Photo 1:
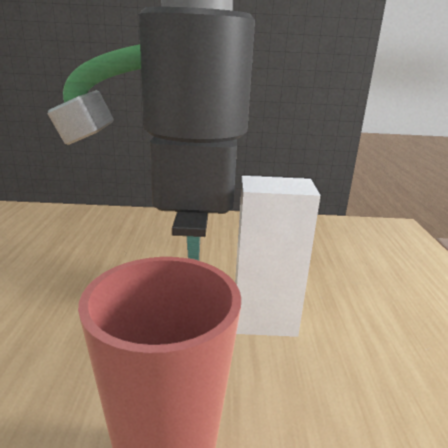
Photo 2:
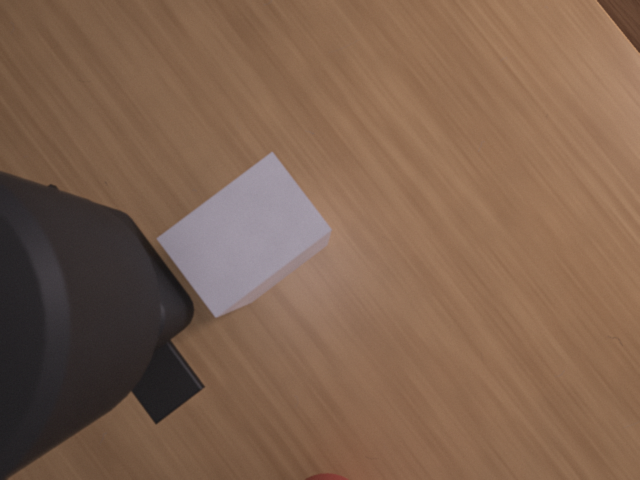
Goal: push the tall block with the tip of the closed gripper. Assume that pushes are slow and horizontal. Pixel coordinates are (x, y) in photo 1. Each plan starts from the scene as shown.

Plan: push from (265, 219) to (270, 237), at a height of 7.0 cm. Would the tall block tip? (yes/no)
yes

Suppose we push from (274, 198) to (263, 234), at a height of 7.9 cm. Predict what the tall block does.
It starts to tip over.
